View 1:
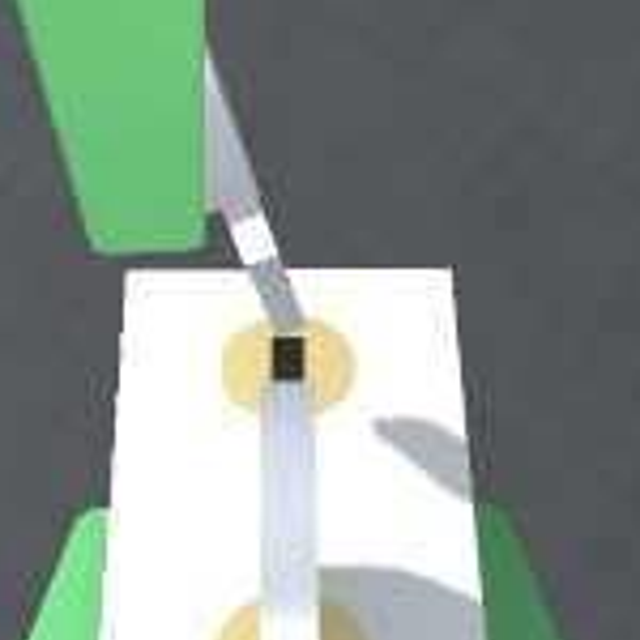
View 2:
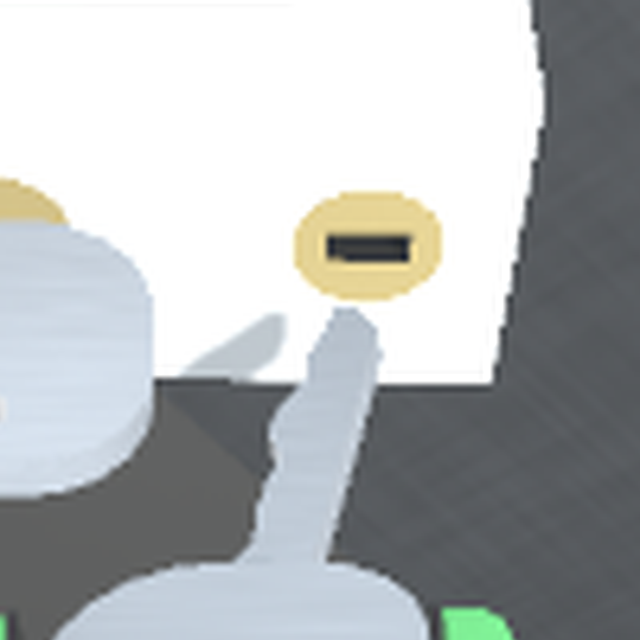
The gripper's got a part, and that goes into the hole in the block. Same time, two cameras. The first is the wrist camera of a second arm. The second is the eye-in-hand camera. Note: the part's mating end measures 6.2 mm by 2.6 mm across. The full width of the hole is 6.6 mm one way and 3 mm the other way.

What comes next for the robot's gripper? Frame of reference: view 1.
Swing the part's rear end 10° right and 14° to the far side, pivoting on its tip. Twist it 15° clockwise, as seen from its rear end. Move the part 2.0 mm to the far side. Then guide it straight in.
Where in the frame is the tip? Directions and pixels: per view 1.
(289, 323)
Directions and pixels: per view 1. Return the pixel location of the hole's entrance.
(287, 366)
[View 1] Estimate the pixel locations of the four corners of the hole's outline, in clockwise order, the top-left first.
(270, 338), (304, 337), (305, 396), (270, 396)
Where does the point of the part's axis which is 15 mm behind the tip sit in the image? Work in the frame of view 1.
(252, 232)
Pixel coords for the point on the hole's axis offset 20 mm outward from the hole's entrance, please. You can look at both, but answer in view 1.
(285, 204)
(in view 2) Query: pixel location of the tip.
(347, 321)
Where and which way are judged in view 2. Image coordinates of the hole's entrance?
(368, 247)
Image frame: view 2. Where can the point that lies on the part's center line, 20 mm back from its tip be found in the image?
(299, 478)
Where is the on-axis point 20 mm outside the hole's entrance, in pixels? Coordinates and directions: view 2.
(382, 436)
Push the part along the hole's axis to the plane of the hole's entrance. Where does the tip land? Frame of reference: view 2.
(342, 247)
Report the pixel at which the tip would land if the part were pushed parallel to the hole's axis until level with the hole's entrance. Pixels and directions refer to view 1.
(289, 384)
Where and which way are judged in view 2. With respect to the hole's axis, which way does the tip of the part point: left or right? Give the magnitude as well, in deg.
12° right
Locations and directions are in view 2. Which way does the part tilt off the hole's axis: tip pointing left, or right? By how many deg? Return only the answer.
12° right
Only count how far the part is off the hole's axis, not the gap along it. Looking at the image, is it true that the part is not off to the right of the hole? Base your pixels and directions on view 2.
Yes
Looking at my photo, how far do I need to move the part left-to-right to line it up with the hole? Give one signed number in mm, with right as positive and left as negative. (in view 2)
+2.0 mm
